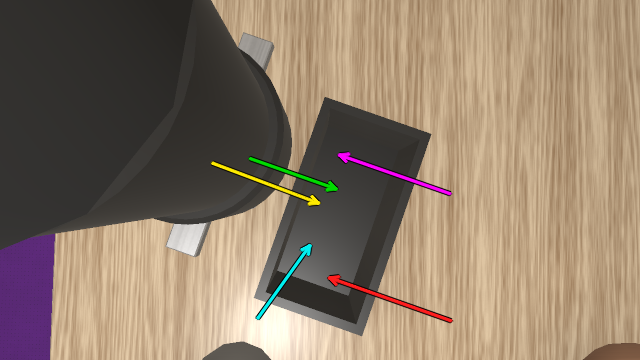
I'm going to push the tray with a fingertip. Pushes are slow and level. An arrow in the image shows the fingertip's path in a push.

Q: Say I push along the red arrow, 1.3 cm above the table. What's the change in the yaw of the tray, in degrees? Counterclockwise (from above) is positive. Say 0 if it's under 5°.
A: -26
